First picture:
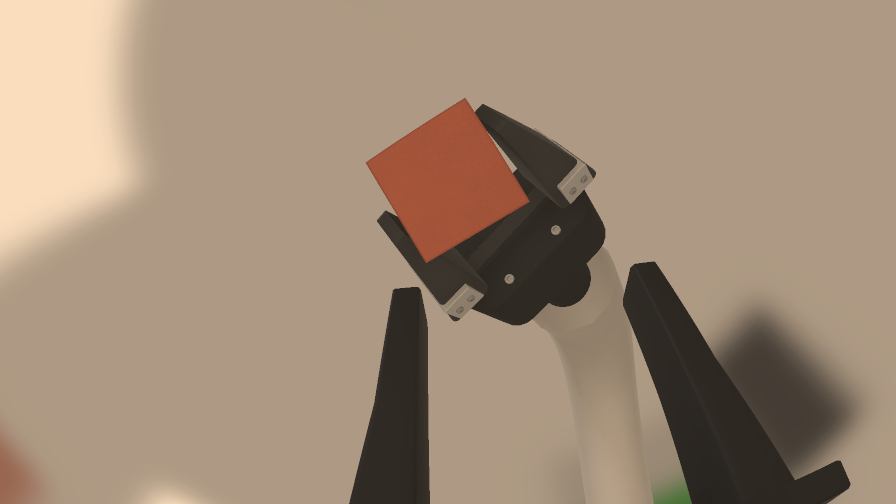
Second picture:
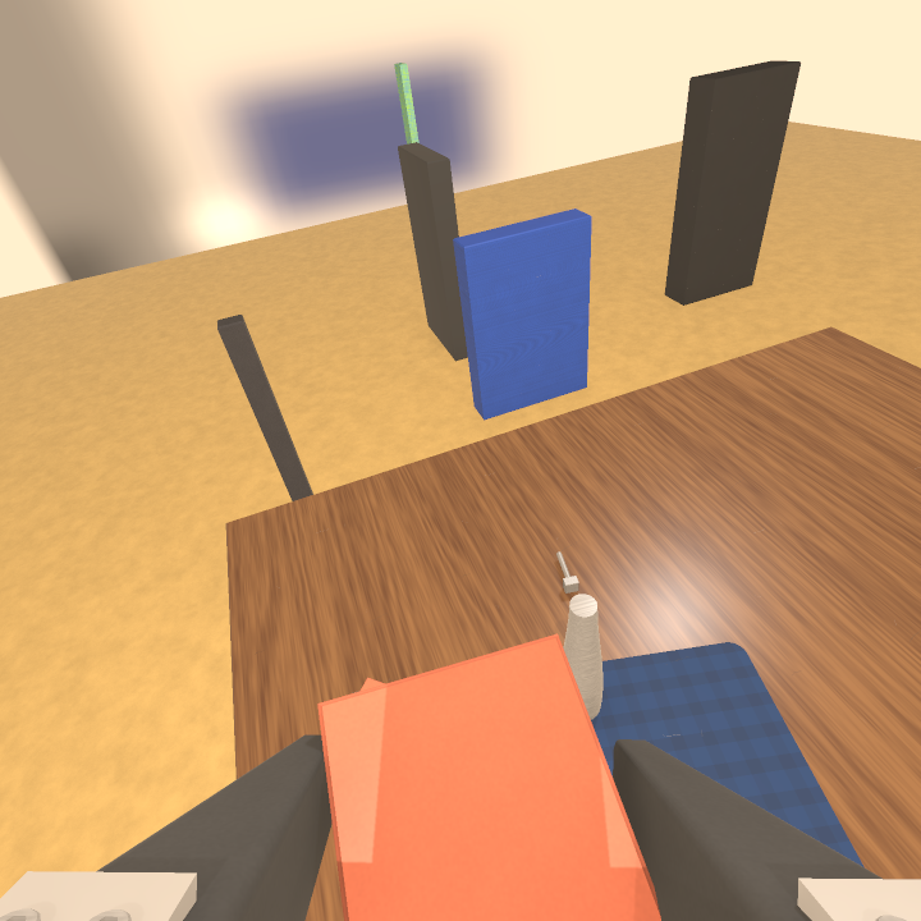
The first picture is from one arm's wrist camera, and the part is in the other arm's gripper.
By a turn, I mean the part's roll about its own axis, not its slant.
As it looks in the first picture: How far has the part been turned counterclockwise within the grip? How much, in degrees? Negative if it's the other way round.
-16

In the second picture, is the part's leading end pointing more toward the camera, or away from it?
Away
